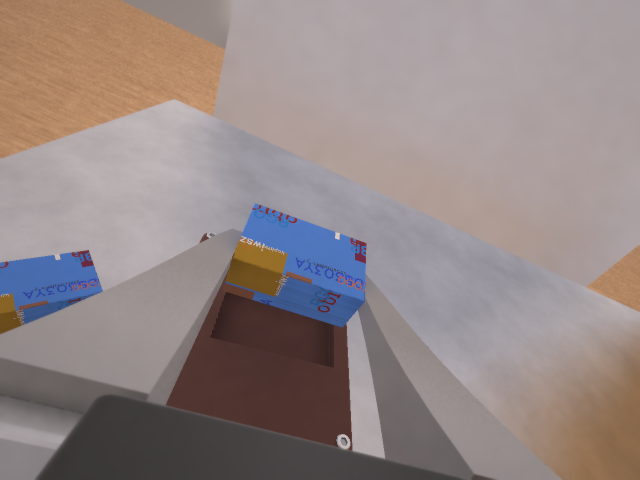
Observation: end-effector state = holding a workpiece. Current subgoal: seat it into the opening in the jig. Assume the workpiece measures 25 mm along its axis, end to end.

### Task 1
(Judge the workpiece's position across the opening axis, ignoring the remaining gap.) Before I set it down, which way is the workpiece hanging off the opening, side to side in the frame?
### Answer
Left

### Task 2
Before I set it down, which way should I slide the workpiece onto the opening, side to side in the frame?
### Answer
Right

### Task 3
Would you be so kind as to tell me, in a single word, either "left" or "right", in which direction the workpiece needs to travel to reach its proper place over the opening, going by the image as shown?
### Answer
right

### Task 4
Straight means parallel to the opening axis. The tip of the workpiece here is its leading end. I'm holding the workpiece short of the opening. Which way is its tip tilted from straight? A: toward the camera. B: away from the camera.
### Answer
B

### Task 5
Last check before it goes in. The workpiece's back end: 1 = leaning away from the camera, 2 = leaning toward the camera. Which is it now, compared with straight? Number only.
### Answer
2

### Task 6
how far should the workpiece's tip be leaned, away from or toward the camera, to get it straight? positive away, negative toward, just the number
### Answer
-8.7°

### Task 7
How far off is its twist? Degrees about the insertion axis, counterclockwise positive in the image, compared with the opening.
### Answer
-2.2

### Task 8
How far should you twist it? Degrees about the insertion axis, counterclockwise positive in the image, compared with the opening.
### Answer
+2.2

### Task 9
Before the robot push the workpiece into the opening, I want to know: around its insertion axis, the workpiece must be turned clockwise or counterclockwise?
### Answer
Counterclockwise

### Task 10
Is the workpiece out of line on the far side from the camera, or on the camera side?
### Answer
On the camera side, 1.2 mm.

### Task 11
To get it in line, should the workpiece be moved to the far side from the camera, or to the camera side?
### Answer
To the far side from the camera, 1.2 mm.

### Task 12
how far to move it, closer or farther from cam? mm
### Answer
farther, 1.2 mm
